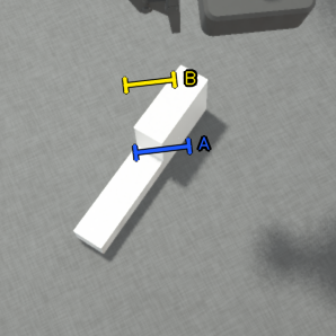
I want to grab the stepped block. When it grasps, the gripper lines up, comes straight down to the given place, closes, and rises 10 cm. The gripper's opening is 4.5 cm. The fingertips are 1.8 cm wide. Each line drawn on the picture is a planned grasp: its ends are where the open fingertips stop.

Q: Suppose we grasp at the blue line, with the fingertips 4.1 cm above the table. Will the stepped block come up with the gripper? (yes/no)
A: no
